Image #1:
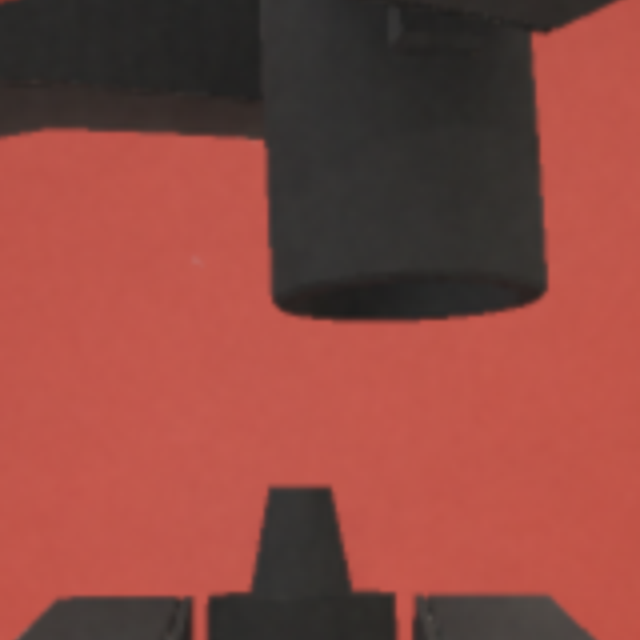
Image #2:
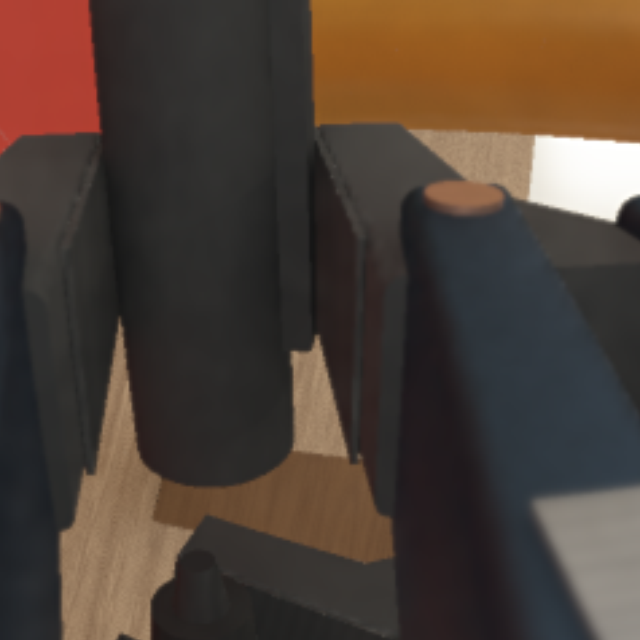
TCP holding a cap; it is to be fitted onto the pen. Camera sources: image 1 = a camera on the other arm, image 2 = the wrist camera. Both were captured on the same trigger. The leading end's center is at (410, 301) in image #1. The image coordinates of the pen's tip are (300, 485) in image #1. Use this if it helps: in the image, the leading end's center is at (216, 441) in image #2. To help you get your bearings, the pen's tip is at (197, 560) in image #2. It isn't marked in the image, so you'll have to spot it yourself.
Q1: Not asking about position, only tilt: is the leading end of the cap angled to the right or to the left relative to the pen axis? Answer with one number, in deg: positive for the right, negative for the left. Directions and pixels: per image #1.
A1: 2

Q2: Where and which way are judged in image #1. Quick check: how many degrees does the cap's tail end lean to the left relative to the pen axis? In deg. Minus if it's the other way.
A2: 2
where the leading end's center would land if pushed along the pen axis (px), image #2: (220, 524)
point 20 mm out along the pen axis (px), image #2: (185, 377)
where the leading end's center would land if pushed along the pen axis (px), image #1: (412, 485)
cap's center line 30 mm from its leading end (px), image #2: (192, 130)
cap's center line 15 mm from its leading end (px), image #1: (396, 39)
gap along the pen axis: 9.9 mm
